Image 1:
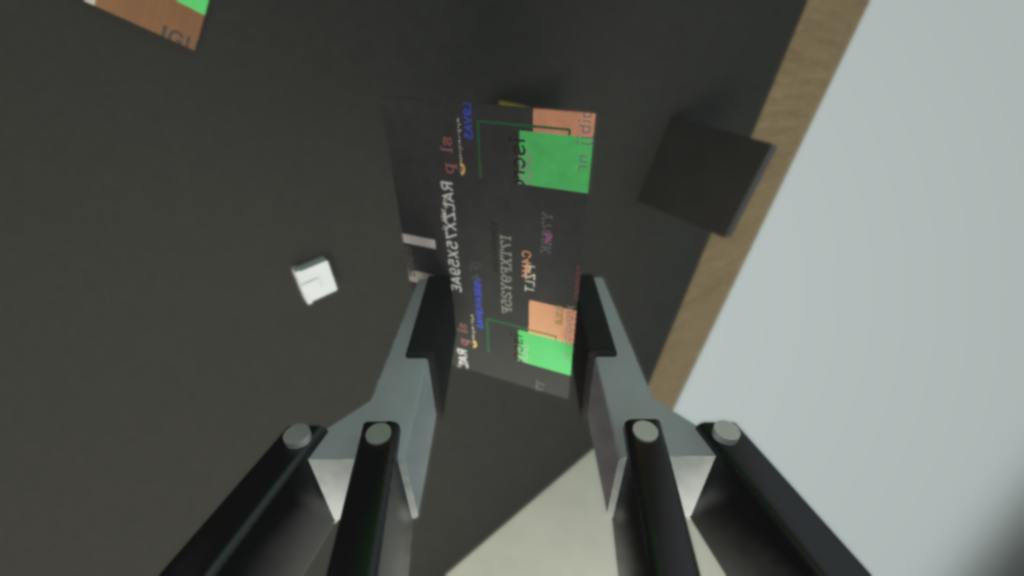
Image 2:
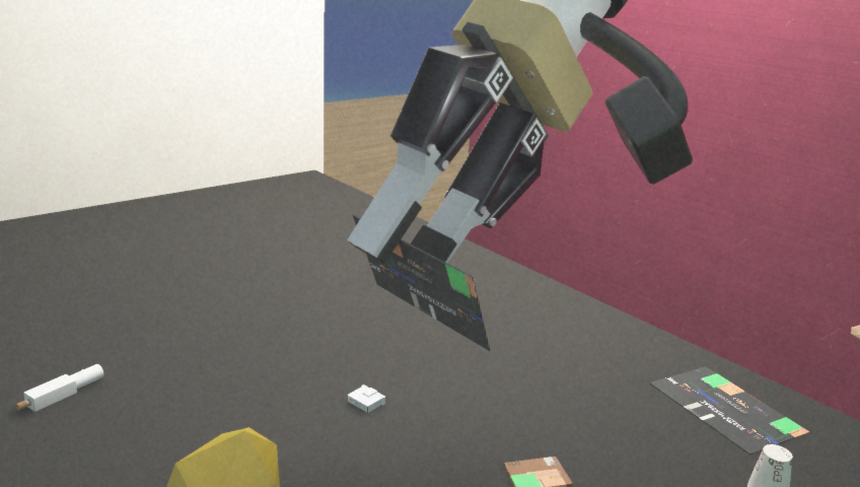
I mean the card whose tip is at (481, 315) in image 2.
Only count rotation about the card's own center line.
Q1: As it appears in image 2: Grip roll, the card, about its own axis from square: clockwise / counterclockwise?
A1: Clockwise

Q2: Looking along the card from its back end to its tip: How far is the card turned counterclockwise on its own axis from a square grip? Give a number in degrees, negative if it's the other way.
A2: 23
